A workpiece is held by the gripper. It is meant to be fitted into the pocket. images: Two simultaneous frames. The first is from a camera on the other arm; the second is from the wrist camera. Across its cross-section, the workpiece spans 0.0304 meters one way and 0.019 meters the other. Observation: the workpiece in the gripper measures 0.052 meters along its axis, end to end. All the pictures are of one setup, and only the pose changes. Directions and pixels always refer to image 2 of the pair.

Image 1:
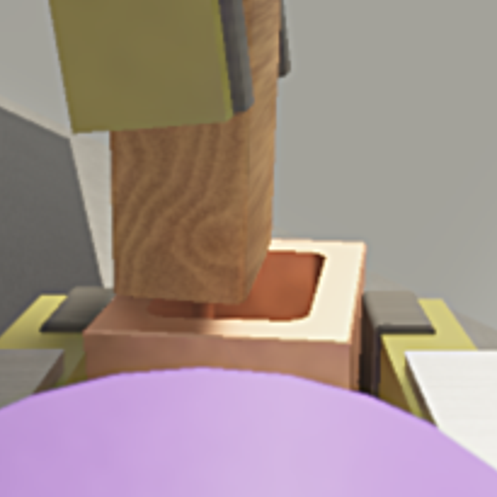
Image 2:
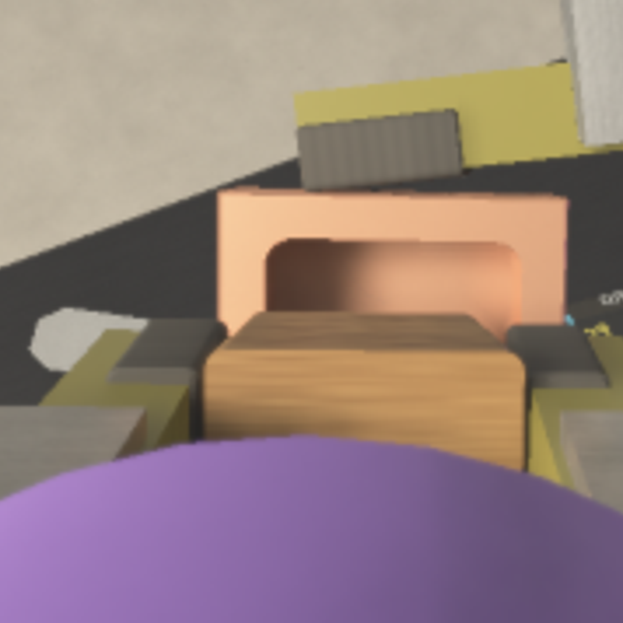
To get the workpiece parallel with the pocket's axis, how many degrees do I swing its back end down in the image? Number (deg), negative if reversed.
2.2

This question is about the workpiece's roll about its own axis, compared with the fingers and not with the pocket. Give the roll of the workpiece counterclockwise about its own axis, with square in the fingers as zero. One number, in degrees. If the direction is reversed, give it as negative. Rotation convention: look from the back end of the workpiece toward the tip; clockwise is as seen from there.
0.0

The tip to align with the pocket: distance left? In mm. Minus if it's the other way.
-4.1

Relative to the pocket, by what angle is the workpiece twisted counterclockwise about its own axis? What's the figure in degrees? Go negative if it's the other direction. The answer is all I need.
0.0

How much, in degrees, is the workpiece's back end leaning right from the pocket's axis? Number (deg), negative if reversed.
2.0

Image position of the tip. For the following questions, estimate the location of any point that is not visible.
(363, 383)

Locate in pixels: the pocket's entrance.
(393, 325)

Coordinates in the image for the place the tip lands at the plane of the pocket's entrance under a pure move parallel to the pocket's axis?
(363, 382)

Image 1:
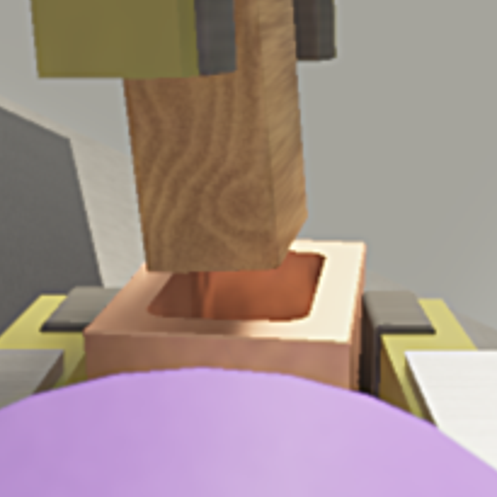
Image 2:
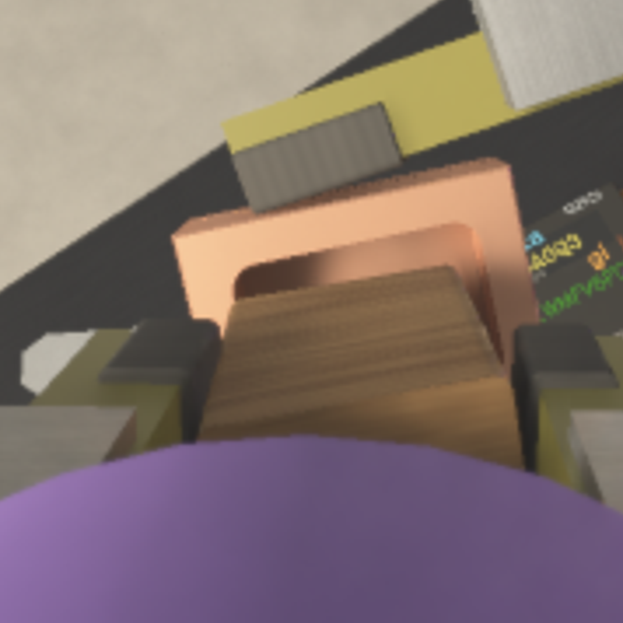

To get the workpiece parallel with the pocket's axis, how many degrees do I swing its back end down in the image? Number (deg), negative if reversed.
-4.5

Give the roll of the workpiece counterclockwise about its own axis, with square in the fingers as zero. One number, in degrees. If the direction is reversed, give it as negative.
10.1

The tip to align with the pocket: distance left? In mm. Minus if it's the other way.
-2.1

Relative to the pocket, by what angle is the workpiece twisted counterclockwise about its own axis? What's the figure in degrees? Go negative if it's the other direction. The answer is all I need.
-2.5

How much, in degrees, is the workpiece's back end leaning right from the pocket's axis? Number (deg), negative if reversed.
1.0

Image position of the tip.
(355, 350)

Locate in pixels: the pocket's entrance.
(370, 324)

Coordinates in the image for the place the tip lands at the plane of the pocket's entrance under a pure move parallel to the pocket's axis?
(354, 343)

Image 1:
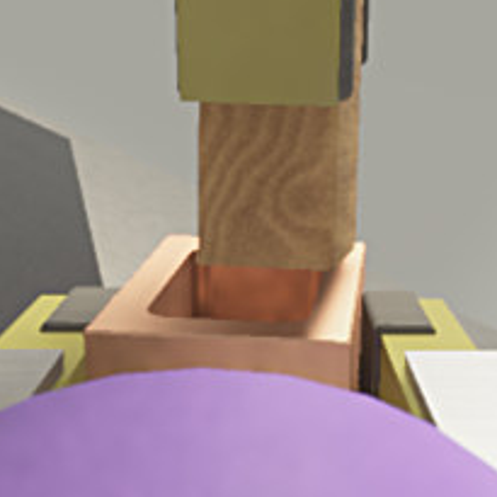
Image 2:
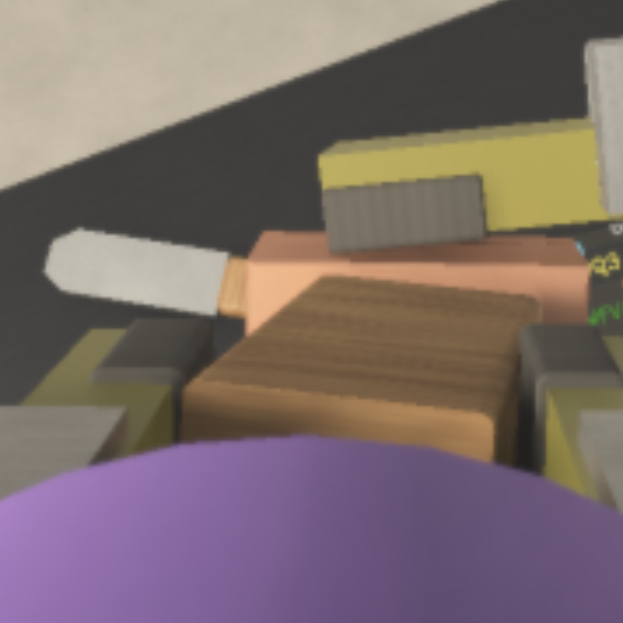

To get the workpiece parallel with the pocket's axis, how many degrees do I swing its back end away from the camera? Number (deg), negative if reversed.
0.2

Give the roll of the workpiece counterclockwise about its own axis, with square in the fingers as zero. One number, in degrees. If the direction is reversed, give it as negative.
-3.0

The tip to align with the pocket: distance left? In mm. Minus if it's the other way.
0.8

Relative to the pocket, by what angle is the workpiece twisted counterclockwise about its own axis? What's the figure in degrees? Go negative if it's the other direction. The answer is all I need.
-3.1

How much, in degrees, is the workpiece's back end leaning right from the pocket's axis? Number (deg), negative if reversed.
-10.2

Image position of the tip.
(423, 354)

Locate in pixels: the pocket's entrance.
(418, 388)

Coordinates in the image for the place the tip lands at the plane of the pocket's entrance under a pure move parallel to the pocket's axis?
(422, 346)

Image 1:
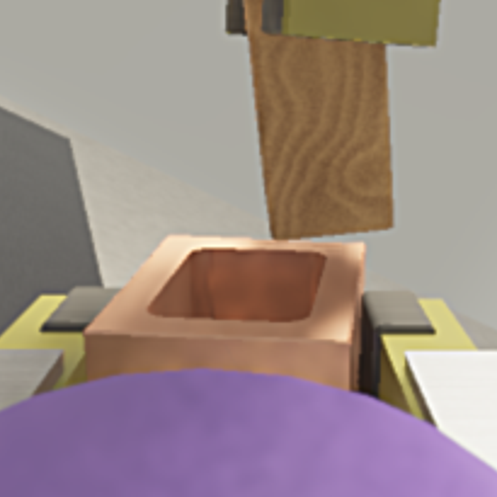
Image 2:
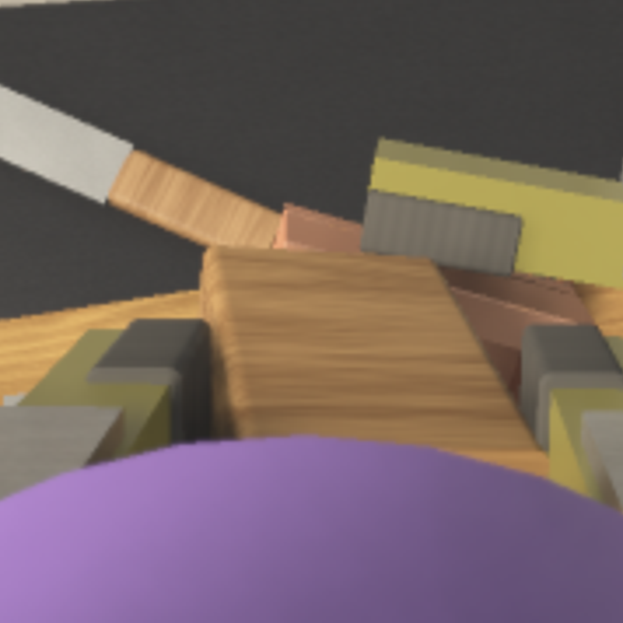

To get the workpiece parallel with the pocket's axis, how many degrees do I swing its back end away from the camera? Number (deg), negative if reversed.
-7.6

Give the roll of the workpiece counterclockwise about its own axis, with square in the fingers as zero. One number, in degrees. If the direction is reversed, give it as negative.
-6.8

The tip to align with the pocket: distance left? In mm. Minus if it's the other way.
-10.9

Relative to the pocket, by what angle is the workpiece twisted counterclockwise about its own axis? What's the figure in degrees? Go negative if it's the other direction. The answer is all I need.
10.6

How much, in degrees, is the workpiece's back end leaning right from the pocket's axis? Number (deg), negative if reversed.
6.1

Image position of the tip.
(316, 319)

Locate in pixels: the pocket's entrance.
(409, 399)

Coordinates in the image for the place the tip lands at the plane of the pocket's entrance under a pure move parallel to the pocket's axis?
(316, 299)

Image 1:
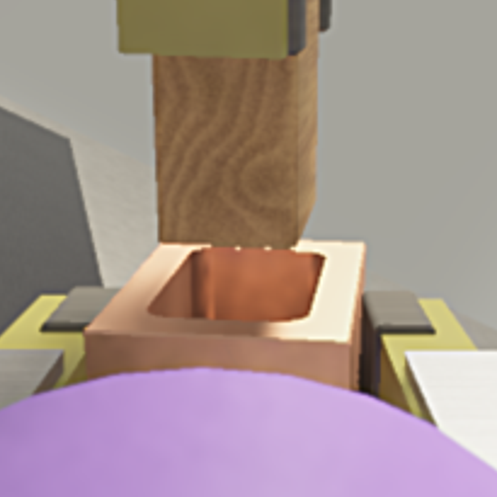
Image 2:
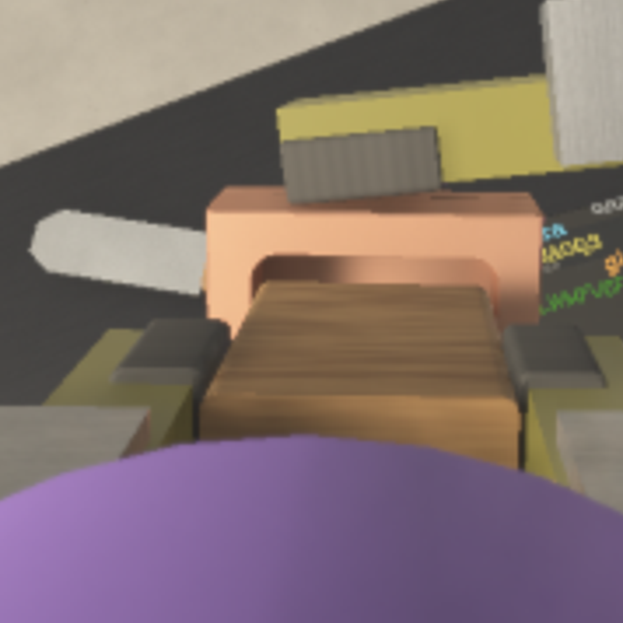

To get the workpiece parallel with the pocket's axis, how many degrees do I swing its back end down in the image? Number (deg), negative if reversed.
0.0

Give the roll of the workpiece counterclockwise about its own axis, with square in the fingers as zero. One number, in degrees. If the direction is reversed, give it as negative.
0.0

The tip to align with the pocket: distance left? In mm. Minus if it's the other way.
0.0

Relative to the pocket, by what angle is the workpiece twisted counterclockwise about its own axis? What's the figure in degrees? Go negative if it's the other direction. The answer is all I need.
0.0

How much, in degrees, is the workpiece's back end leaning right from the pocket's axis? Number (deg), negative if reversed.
0.0

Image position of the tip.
(373, 353)

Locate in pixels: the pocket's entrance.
(374, 336)

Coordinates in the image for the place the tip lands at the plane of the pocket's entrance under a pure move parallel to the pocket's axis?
(374, 336)

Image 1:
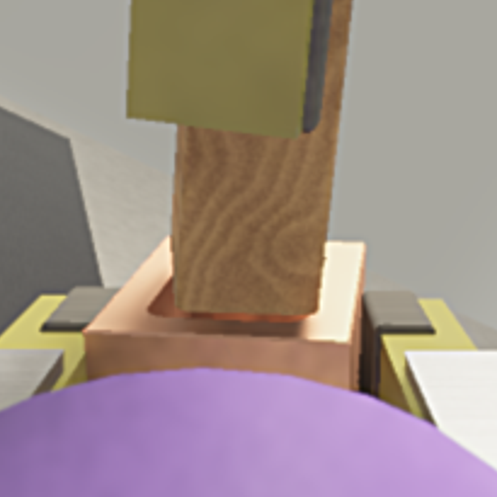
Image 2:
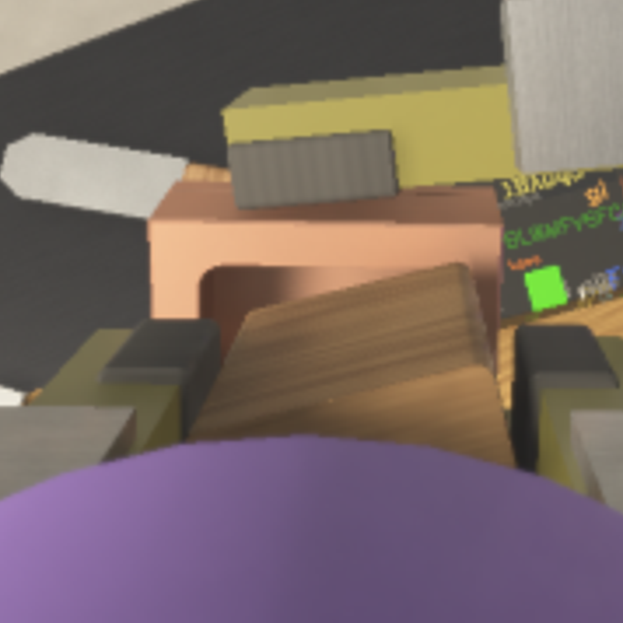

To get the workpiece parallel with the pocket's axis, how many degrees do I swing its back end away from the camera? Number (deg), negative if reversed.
5.0

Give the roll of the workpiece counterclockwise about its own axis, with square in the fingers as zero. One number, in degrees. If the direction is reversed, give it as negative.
14.8

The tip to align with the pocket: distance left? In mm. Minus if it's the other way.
6.0

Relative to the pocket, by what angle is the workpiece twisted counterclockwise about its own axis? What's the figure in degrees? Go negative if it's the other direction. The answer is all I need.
14.8

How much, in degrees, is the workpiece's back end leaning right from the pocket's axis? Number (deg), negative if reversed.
-0.8

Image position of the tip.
(373, 353)

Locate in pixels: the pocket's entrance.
(328, 347)

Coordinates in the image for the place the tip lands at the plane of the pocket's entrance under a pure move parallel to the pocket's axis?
(373, 346)
